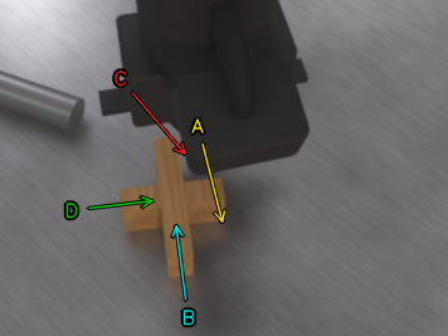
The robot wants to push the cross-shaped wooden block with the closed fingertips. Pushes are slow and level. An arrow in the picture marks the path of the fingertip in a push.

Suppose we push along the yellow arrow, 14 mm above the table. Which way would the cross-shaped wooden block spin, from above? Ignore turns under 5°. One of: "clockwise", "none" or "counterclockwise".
clockwise

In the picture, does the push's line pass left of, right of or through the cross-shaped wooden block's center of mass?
Right of it

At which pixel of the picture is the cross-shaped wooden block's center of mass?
(172, 204)

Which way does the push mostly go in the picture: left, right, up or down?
down

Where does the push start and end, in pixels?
From (202, 143) to (222, 221)
